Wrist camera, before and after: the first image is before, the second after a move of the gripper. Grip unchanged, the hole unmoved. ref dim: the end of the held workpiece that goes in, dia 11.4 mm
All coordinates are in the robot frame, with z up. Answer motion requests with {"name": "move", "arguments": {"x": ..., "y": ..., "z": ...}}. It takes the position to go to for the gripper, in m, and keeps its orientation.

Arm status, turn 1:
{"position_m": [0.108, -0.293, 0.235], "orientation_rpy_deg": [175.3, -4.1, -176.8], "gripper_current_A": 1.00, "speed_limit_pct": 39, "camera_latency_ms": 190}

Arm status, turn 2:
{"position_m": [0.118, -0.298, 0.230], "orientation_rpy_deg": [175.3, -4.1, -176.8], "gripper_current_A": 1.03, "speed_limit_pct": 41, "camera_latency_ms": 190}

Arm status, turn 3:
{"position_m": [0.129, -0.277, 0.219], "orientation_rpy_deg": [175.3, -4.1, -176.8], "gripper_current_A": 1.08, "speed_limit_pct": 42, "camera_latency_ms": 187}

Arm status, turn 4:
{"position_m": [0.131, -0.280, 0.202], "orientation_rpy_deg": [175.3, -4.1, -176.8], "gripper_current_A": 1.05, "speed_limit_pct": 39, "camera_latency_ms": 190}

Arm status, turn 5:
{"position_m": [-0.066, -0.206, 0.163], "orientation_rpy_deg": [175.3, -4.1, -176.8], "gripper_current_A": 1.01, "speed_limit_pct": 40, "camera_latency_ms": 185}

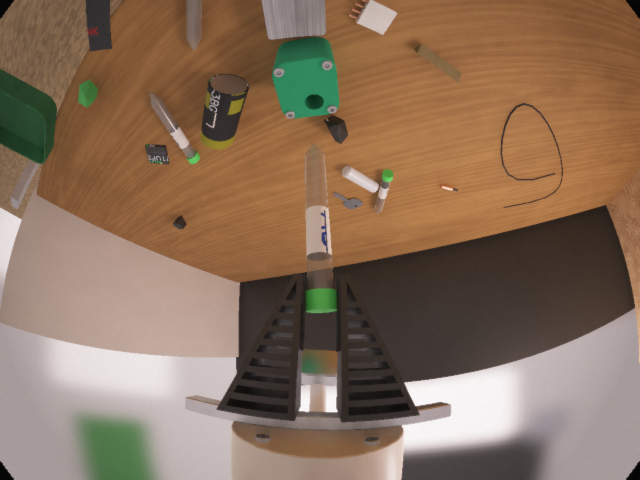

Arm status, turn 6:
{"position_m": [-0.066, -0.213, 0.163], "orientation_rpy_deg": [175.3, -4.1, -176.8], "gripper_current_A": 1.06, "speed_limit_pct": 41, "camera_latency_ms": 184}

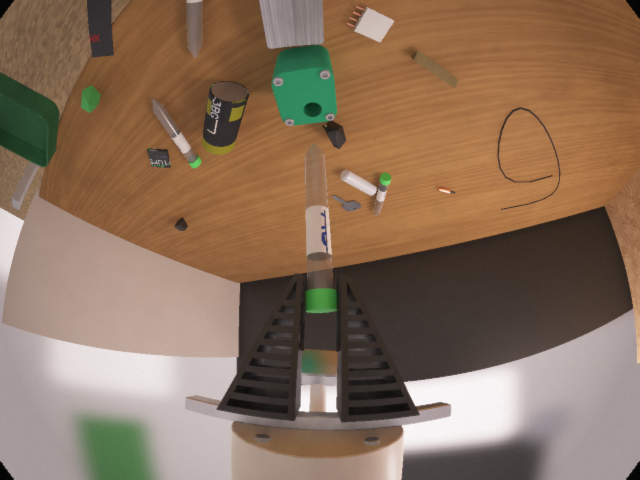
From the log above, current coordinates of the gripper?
[-0.066, -0.213, 0.163]
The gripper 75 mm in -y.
{"name": "move", "arguments": {"x": -0.066, "y": -0.288, "z": 0.163}}
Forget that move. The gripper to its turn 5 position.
{"name": "move", "arguments": {"x": -0.066, "y": -0.206, "z": 0.163}}
